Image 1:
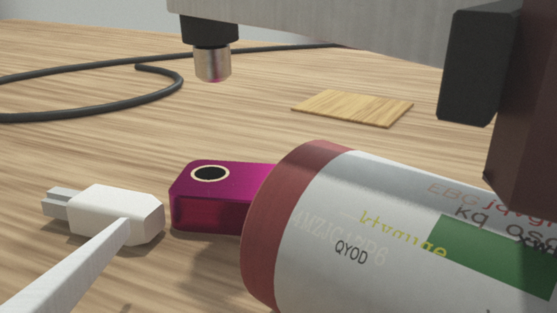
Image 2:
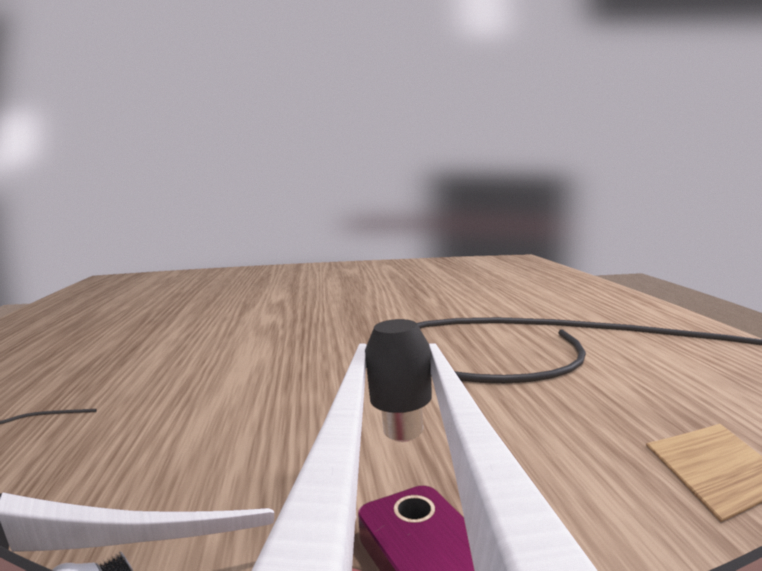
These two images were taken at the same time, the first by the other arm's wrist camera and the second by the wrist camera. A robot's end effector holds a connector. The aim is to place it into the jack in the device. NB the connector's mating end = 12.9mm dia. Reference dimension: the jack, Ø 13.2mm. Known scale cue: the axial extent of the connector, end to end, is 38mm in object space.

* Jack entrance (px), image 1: (210, 173)
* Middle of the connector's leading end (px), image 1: (214, 79)
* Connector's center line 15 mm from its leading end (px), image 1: (210, 36)
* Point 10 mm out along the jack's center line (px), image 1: (209, 151)
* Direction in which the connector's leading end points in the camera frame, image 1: [0.02, 0.89, 0.45]
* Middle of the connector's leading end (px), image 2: (403, 434)
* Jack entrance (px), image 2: (414, 508)
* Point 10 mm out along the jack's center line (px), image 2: (415, 489)
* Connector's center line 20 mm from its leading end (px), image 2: (399, 380)
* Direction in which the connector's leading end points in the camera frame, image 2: [0.08, 0.97, 0.22]
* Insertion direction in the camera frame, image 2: [0.02, 0.97, 0.22]
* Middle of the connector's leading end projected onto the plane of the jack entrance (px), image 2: (402, 523)
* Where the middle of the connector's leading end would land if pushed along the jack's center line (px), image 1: (218, 182)
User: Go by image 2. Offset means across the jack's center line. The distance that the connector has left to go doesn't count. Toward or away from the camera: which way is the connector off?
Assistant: Toward the camera
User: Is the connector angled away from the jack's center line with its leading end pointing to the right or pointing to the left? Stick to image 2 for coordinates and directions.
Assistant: Right
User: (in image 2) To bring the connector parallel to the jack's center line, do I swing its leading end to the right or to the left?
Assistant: Left
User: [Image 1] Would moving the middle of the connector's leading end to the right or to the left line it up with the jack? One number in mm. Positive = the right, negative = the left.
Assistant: -3.1
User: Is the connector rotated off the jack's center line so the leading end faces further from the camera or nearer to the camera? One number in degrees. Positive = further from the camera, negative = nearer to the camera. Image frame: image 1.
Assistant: 3
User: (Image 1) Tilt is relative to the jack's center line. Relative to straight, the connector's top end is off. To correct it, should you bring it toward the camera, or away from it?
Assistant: away
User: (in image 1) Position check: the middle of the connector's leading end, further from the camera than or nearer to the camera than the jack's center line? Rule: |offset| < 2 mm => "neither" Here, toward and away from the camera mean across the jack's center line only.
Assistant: Nearer
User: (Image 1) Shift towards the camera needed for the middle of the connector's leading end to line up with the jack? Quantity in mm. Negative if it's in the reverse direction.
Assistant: -9.4
